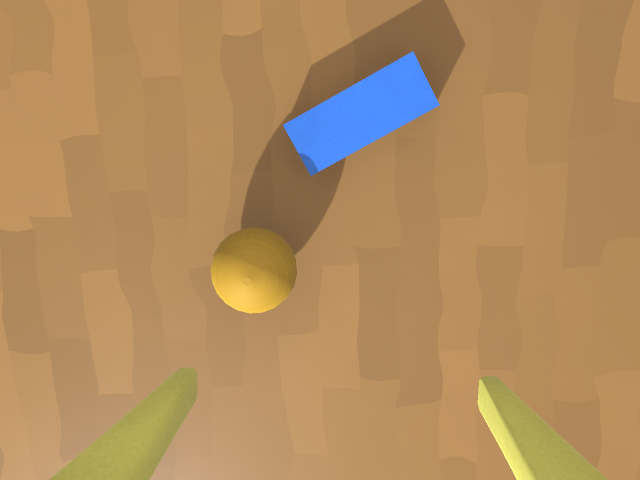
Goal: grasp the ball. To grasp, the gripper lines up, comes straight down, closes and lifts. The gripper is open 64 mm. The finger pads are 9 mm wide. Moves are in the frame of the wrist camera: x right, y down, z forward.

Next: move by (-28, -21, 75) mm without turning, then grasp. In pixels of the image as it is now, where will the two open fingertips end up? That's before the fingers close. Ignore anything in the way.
(166, 273) and (340, 277)

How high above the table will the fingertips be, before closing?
19 mm

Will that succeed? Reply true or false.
true

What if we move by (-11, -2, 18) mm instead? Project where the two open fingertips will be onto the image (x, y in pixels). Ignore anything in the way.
(170, 356) and (414, 363)

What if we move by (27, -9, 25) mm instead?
(315, 327) and (550, 333)
